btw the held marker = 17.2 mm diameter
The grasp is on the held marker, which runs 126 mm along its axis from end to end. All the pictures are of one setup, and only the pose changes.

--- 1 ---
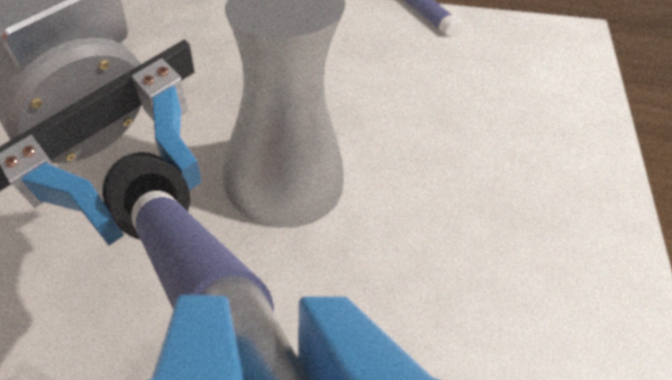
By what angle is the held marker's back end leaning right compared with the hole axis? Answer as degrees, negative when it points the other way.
-0.1
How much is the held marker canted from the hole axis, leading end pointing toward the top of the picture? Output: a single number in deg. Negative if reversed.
+1.5
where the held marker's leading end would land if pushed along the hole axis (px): x=150, y=208

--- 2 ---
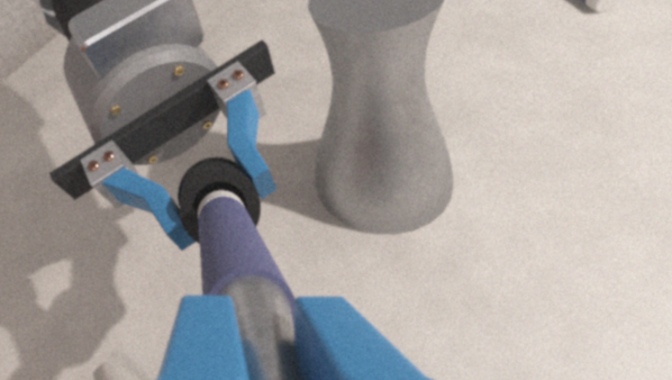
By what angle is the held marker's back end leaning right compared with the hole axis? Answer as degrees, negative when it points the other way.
0.0
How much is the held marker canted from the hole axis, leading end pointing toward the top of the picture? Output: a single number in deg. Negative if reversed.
0.0
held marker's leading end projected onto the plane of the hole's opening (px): x=220, y=209

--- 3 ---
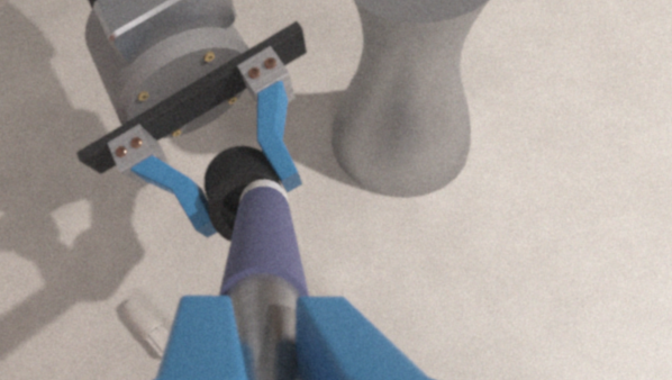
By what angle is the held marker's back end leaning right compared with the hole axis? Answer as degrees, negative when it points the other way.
-4.9
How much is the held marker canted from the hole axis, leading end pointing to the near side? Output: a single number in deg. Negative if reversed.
-12.4
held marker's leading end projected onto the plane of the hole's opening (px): x=259, y=189

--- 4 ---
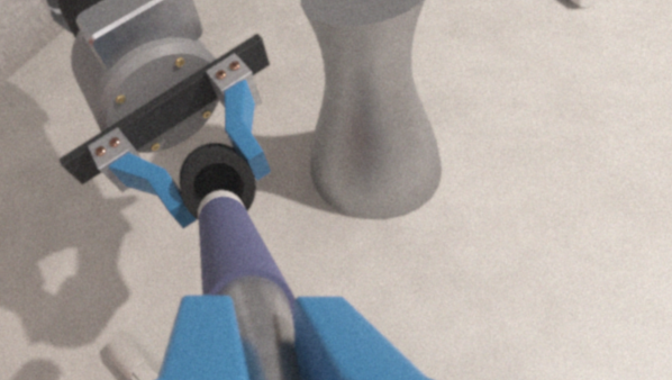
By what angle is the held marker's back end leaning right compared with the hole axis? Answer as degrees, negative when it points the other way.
0.0
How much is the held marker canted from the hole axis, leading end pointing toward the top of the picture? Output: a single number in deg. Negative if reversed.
0.0
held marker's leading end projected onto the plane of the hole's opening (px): x=217, y=201

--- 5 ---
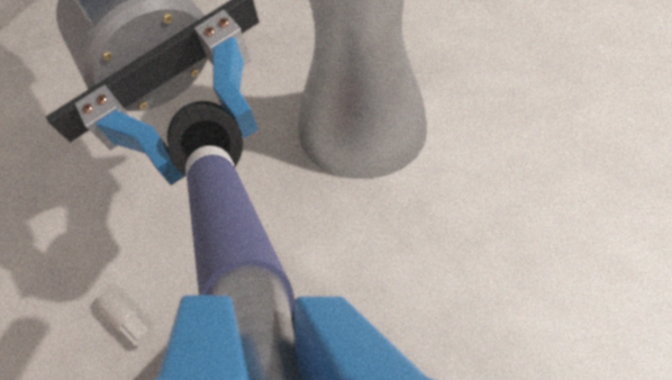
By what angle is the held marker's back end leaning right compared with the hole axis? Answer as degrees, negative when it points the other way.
+1.3
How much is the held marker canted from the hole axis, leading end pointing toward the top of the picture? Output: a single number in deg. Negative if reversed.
+5.1
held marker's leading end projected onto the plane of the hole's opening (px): x=205, y=156
